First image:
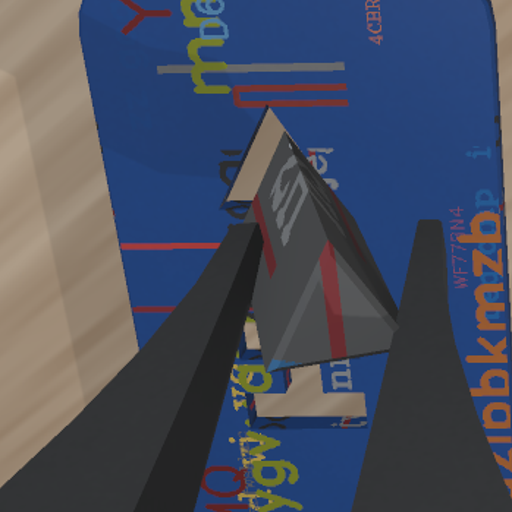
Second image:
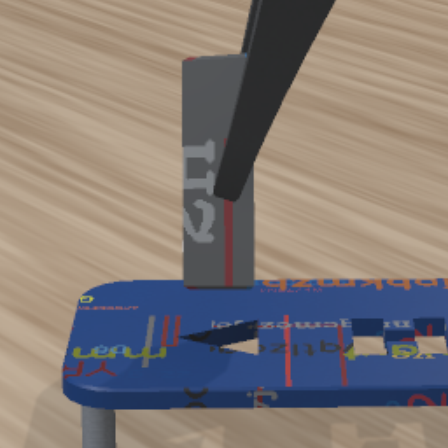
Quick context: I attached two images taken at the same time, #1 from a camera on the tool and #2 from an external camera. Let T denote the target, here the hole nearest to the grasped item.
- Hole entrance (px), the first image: (276, 174)
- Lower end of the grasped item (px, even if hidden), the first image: (292, 193)
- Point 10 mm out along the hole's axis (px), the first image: (251, 203)
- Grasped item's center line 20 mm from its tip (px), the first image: (314, 255)
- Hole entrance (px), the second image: (230, 337)
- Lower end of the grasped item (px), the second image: (231, 289)
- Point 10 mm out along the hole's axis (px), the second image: (230, 276)
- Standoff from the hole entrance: 6.6 mm
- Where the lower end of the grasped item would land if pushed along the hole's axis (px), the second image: (231, 328)
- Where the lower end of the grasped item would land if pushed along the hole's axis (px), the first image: (306, 174)
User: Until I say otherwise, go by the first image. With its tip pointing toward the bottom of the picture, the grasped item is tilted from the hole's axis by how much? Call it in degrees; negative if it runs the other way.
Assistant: 0.7
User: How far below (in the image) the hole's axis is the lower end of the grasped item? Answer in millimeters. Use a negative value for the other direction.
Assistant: 0.0
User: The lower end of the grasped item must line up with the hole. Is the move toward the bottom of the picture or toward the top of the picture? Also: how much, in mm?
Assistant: 0.0 mm
